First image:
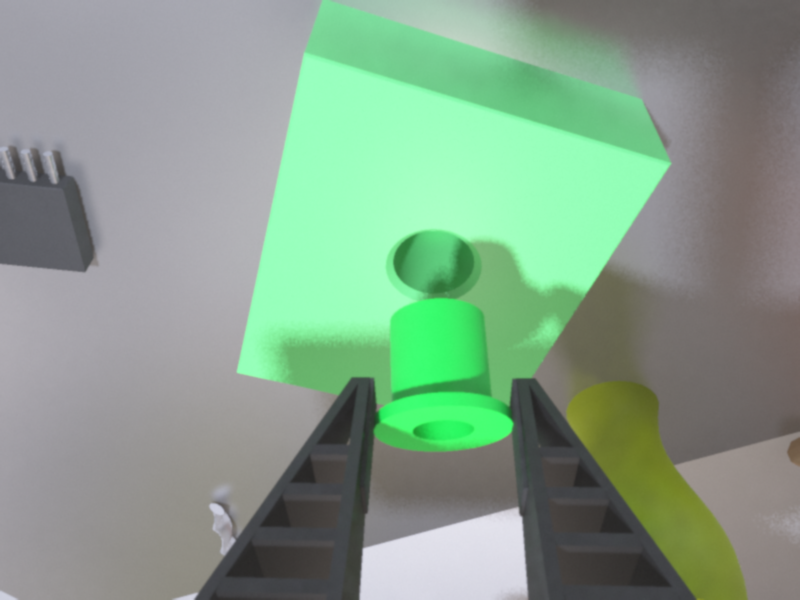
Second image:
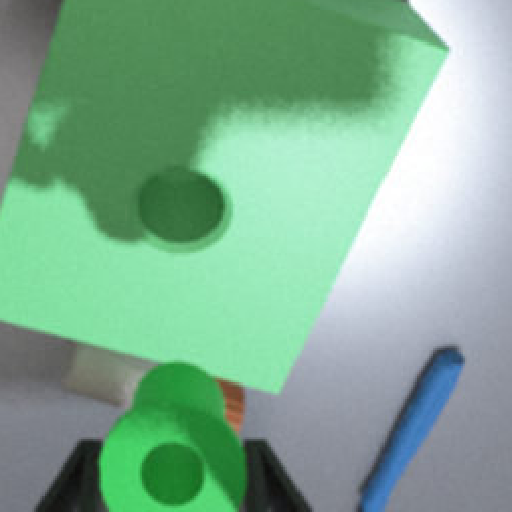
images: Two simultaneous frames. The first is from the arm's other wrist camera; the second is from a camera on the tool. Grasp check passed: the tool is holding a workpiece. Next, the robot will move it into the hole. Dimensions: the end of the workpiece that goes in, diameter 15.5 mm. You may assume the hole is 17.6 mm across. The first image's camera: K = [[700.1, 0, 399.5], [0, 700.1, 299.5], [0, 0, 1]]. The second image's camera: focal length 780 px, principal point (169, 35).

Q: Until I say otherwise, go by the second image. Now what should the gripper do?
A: Tilt the workpiece's back end 3° to the right and 19° further from the camera, pivoting on its leading end. Move the workpiece 1.1 mm to the right and 16.1 mm nearer to the camera. Then push it straight in.
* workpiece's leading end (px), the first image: (437, 321)
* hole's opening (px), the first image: (433, 267)
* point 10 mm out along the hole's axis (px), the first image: (433, 299)
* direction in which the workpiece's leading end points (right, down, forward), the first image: [-0.02, -0.87, 0.49]
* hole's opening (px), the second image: (180, 211)
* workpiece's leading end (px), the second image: (177, 407)
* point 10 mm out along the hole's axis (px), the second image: (181, 241)
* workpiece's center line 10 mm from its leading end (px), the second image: (175, 440)
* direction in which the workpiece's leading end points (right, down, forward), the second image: [0.05, -0.04, 1.00]
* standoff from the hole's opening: 33.3 mm
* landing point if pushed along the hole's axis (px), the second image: (176, 277)
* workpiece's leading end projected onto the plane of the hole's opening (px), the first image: (437, 205)
